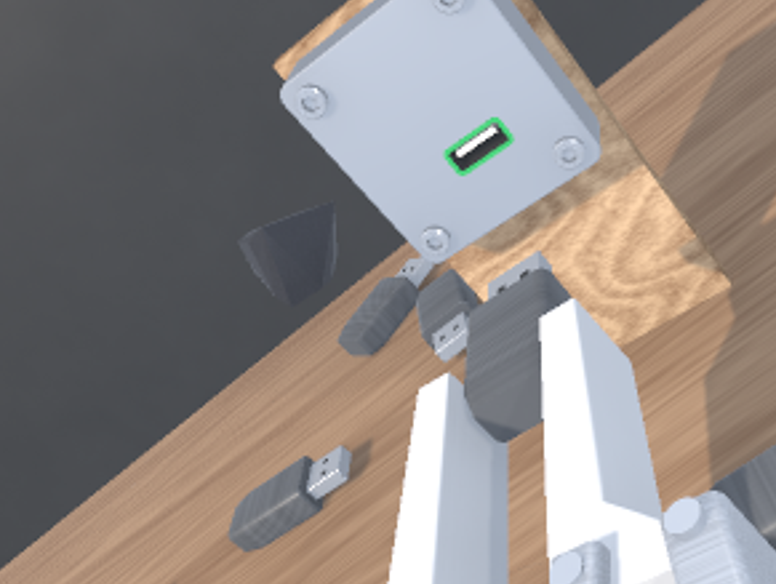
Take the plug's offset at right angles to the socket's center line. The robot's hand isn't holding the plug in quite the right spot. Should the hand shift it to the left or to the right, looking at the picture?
It should shift it to the left.

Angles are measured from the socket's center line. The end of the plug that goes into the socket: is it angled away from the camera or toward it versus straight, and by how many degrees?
Away from the camera, 2°

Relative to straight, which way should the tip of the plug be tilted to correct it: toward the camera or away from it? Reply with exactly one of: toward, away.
toward

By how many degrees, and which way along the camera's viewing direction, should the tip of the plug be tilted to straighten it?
2° toward the camera

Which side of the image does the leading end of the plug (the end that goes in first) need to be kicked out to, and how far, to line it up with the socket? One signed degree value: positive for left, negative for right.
-2°

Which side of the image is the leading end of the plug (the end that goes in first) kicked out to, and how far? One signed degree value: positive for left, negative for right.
2°

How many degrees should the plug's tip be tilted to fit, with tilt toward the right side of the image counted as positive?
2°

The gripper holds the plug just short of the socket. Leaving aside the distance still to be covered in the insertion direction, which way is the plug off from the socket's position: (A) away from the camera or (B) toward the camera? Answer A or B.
A

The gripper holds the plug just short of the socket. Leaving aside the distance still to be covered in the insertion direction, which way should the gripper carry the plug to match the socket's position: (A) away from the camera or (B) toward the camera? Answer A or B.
B

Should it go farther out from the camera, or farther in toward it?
Farther in toward the camera, 13 mm.
